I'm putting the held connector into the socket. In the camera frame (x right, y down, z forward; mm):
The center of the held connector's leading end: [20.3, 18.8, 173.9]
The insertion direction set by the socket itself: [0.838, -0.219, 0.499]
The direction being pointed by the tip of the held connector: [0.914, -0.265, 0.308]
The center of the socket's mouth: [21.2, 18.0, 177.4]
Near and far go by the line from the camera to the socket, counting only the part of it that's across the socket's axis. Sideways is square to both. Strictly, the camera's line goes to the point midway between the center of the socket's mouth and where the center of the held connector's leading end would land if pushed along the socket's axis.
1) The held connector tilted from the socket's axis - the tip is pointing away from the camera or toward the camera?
Toward
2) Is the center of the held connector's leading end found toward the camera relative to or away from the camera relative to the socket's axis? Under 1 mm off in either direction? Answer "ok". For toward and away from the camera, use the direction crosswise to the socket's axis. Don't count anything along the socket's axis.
Toward
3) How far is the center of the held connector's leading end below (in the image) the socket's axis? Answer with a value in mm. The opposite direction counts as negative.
0.9
